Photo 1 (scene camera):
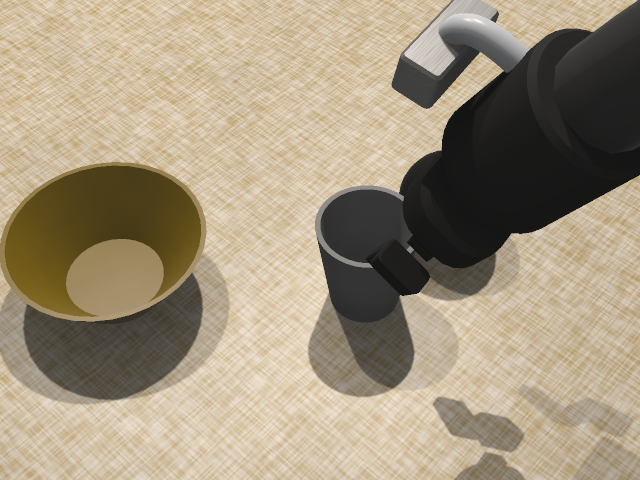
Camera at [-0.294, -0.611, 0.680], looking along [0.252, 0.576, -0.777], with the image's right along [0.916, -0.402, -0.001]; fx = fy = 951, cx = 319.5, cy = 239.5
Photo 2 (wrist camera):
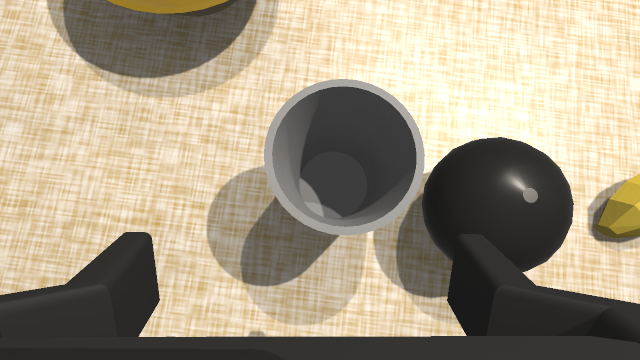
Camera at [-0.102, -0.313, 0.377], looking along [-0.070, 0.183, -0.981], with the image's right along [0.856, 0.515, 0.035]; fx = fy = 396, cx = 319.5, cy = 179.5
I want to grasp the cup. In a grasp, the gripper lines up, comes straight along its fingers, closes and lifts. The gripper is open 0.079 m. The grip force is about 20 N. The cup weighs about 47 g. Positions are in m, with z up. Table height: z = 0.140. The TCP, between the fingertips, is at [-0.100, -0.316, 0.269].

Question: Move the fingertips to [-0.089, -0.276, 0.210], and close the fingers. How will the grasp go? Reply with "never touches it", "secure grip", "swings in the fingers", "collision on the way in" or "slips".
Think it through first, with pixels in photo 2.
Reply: Open fingertips: [284, 198] and [468, 200]
Their height above the table: 0.070 m
Way in: a finger hits the cup at [283, 206].
Answer: collision on the way in

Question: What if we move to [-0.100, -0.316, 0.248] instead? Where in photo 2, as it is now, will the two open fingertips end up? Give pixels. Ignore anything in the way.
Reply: [180, 267] and [428, 268]

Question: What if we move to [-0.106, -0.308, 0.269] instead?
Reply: [154, 232] and [444, 234]

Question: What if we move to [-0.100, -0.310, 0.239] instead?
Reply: [197, 252] and [427, 254]

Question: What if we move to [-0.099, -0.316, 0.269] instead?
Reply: [160, 272] and [456, 273]
